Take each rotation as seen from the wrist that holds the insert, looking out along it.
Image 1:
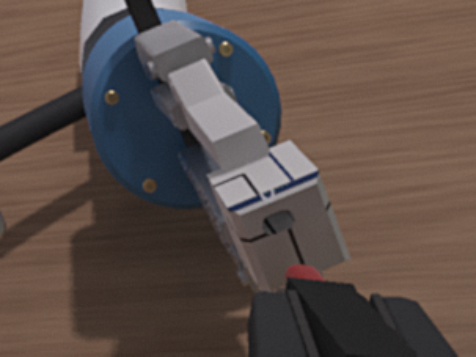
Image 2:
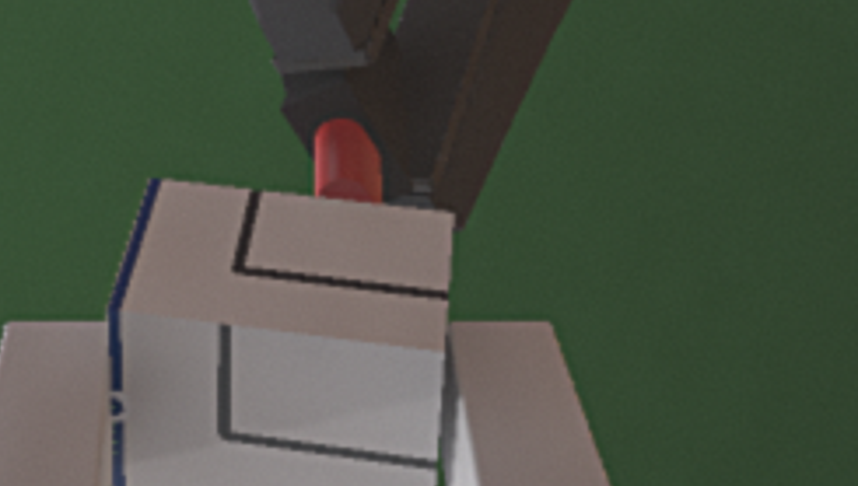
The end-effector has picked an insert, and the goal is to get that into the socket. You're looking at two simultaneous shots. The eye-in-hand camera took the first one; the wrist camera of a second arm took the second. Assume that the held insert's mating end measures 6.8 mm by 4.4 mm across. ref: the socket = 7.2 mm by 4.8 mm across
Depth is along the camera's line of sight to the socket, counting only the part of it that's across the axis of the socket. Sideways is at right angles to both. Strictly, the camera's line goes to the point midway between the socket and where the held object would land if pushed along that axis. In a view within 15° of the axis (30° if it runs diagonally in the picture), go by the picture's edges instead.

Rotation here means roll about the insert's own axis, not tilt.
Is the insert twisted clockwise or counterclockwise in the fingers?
Clockwise
